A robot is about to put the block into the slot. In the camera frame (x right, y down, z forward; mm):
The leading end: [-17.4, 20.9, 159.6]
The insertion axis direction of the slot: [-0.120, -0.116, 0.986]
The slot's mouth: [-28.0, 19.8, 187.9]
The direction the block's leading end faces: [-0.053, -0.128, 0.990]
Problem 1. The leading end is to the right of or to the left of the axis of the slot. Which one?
right
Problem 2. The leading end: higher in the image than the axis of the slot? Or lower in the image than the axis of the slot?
higher
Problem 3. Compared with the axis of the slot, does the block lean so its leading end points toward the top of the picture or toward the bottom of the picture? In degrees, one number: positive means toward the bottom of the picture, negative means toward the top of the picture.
-1
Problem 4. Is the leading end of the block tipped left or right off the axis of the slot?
right
